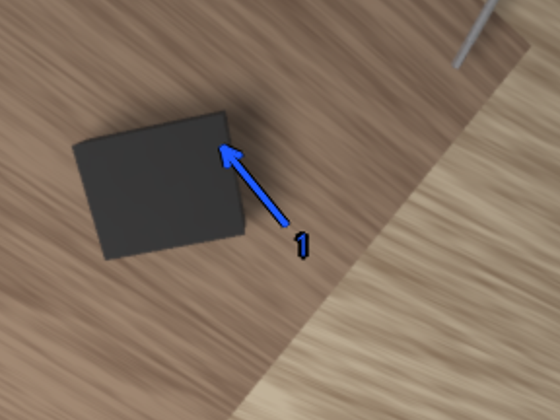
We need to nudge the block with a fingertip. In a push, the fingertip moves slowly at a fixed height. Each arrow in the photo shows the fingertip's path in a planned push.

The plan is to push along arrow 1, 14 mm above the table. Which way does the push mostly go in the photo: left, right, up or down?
up

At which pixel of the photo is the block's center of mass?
[164, 186]

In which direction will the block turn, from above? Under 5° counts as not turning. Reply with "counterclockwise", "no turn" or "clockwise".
counterclockwise
